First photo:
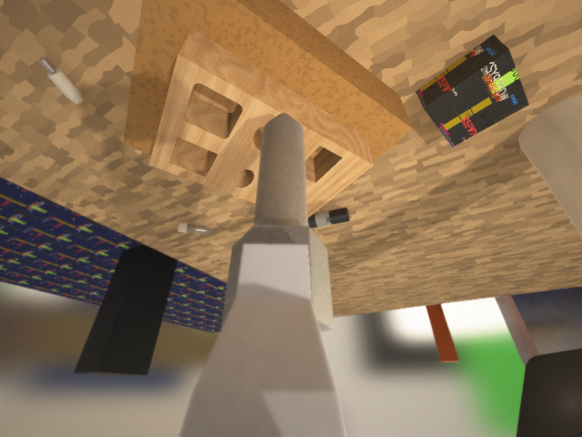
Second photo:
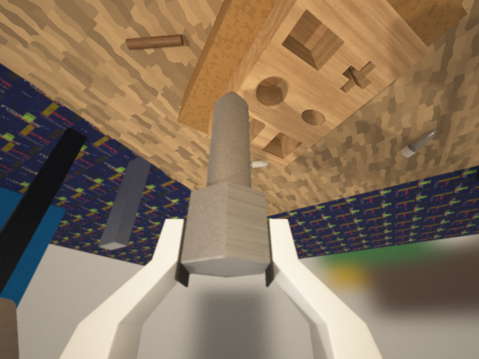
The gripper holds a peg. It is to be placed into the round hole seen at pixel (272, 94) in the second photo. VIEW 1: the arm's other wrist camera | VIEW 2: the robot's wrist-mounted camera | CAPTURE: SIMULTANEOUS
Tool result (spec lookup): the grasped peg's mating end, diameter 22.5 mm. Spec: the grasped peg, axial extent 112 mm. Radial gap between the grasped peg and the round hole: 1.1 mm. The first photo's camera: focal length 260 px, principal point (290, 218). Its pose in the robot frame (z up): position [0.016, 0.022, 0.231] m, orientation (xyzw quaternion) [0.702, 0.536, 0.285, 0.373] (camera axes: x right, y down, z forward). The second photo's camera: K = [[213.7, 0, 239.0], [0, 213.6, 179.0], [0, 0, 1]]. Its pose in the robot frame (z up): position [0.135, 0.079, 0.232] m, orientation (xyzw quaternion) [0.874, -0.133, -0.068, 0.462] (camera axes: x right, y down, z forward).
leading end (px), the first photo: (283, 119)
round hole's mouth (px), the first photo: (270, 142)
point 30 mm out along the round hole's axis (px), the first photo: (268, 173)
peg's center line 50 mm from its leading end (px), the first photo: (281, 185)
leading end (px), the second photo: (231, 97)
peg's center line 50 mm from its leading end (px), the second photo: (230, 151)
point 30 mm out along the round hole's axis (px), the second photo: (276, 120)
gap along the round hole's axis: 17.0 mm
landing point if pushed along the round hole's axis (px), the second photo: (232, 82)
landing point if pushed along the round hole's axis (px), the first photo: (284, 102)
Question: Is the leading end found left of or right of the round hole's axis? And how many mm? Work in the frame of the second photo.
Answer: left, 29.4 mm
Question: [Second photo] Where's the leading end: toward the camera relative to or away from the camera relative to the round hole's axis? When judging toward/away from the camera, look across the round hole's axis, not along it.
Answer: toward
